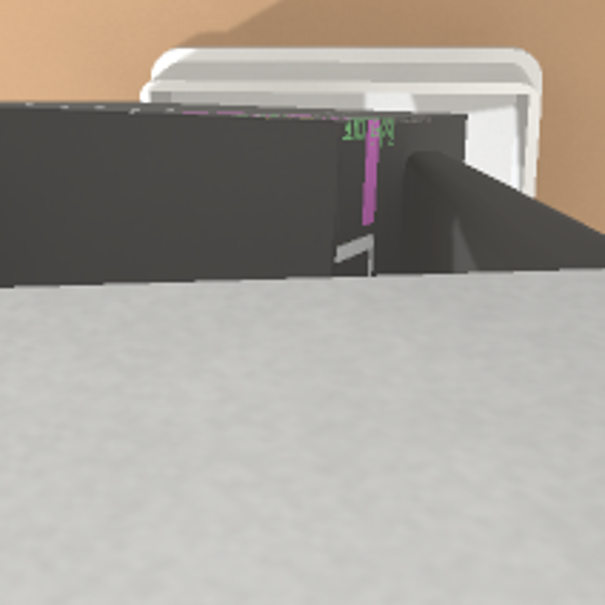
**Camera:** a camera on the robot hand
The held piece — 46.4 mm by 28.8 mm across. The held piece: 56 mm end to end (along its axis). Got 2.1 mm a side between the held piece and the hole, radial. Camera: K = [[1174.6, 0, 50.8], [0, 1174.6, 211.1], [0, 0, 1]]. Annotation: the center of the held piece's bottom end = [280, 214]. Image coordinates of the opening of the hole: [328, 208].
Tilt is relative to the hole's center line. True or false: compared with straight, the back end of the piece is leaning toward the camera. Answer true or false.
true

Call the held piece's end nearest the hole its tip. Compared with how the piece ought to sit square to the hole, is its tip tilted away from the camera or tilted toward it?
Away from the camera

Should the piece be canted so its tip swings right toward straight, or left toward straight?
Left

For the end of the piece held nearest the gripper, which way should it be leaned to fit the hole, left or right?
right

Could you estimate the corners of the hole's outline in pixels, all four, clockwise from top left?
[149, 90], [529, 94], [512, 330], [153, 308]

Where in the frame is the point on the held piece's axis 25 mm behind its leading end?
[211, 233]

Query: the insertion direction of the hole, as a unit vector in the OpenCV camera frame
[0.28, -0.27, 0.92]

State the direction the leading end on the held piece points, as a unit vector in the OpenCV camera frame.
[0.49, -0.08, 0.87]

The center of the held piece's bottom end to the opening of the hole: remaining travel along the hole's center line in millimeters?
9.0 mm

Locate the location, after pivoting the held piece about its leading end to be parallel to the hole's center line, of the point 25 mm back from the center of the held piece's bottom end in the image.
[259, 273]

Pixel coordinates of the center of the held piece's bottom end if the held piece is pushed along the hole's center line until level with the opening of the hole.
[286, 197]

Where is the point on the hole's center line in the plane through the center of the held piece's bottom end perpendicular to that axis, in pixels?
[324, 226]
